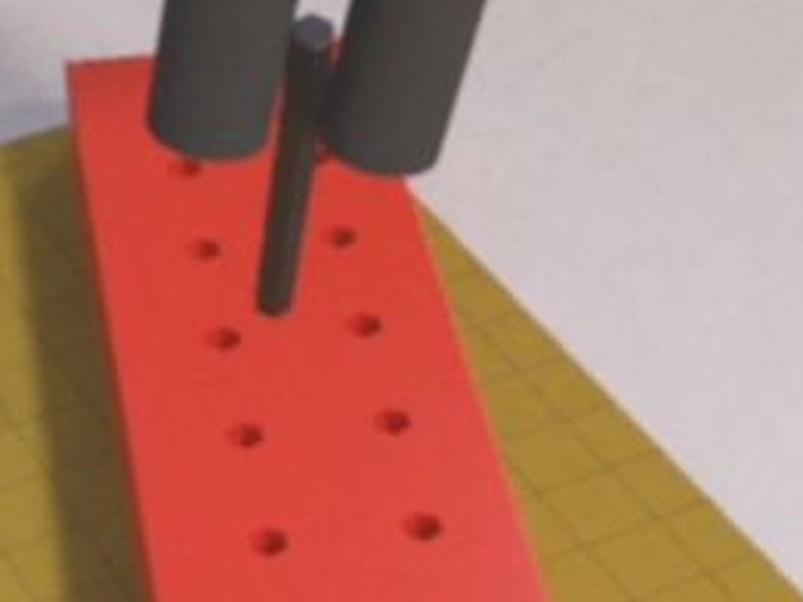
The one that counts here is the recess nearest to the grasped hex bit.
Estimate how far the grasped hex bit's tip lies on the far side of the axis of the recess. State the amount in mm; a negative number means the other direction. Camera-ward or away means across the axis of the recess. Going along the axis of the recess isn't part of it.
2

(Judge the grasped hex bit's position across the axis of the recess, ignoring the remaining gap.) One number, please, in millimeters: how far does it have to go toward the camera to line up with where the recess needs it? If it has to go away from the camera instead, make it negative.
+2 mm

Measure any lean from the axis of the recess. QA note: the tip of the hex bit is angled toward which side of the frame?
Left

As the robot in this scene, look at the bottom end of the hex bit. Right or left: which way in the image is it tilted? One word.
left

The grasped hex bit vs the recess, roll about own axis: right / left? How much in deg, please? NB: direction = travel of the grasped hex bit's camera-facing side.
Hard to tell from this view: probably between 25° left and 3° right. I'd look again from closer, or from another side.

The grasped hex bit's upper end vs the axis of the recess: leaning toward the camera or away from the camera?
Toward

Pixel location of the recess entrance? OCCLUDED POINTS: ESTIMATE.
(267, 541)

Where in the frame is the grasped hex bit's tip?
(272, 304)

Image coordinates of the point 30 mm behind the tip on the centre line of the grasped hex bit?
(307, 69)

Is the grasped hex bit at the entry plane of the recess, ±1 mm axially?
No

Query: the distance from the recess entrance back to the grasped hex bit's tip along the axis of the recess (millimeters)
29 mm

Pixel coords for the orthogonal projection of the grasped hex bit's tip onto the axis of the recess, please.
(275, 318)

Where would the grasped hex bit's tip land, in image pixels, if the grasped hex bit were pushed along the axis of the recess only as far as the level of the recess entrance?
(264, 527)
